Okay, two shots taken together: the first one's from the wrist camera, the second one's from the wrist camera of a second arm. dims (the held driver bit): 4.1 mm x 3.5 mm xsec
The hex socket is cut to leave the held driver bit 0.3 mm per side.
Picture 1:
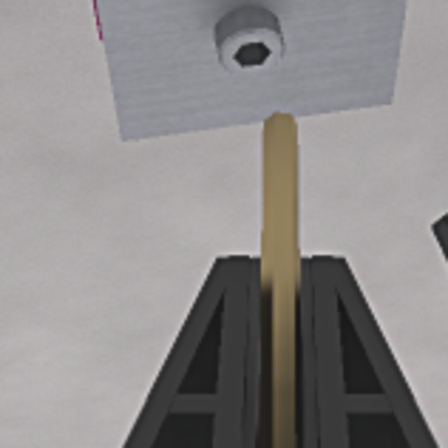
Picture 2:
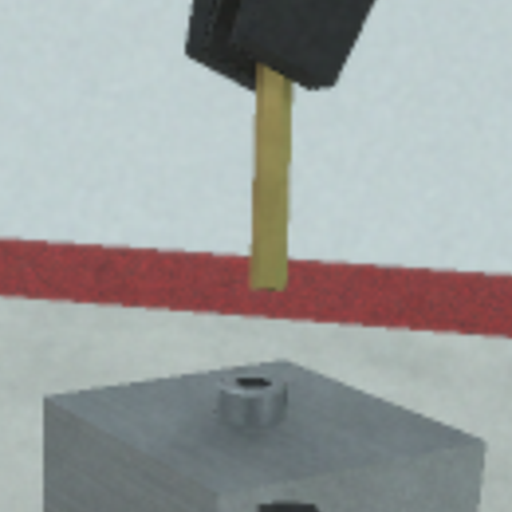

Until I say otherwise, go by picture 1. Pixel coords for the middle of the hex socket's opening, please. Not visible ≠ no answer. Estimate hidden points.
(252, 54)
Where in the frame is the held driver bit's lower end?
(280, 122)
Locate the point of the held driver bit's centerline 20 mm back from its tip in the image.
(280, 262)
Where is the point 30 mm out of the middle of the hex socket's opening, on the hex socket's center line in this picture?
(300, 267)
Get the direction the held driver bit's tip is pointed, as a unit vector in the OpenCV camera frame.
[0.00, -0.78, 0.63]
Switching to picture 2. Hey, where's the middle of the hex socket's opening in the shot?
(252, 382)
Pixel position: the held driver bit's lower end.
(267, 290)
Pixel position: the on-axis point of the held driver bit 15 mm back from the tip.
(272, 153)
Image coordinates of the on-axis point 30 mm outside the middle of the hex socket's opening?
(267, 114)
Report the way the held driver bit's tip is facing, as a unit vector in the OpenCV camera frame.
[-0.02, 0.99, 0.14]
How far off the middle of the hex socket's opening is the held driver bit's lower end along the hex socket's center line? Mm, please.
11 mm
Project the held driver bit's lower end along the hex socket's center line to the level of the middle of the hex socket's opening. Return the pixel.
(262, 384)
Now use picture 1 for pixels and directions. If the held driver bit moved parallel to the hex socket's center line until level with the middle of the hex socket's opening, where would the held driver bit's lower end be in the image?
(263, 50)
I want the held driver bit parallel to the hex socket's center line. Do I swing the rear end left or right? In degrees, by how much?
9.5° right
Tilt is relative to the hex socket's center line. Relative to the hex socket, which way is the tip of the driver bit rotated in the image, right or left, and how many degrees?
Right, 9.5 degrees
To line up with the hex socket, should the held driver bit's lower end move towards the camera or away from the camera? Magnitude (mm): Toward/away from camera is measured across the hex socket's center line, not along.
0 mm
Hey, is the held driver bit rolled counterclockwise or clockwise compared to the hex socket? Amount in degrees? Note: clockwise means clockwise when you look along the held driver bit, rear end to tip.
Can't tell exactly from this view: somewhere between 29.0° clockwise and 0.0°. I'd look again from closer, or from another side.
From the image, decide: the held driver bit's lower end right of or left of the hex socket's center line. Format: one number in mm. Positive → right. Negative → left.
1
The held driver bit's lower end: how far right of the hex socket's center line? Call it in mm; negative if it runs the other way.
1
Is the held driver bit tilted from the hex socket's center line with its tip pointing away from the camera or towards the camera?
away
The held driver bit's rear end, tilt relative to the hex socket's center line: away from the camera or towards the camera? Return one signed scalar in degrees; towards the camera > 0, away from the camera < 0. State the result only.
7.7
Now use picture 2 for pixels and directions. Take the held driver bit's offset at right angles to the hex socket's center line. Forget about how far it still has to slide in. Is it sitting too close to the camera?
Yes
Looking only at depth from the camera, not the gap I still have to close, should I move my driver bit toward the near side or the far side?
Toward the far side.
